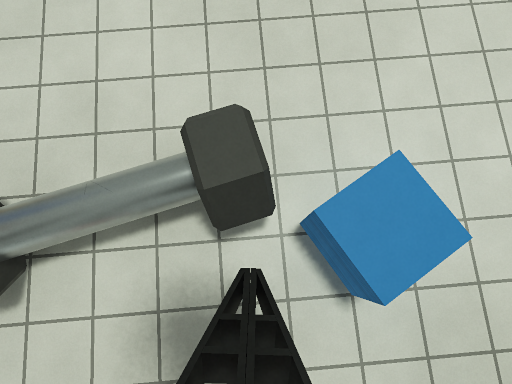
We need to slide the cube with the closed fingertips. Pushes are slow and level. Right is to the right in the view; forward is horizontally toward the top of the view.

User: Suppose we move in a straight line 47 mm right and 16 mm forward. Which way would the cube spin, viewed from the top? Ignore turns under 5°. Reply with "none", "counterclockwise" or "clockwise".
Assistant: none

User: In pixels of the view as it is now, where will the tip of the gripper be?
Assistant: (361, 241)

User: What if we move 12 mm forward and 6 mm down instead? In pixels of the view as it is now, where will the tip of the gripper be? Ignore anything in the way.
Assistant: (250, 251)
